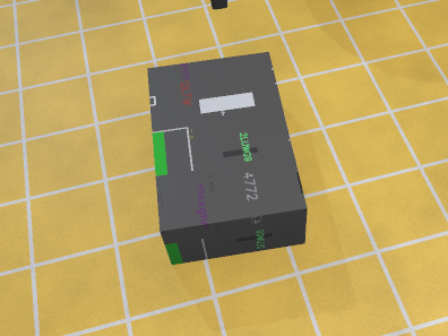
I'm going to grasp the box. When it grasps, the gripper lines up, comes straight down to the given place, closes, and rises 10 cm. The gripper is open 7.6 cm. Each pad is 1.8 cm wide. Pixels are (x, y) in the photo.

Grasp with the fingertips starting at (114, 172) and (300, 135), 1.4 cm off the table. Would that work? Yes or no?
Yes
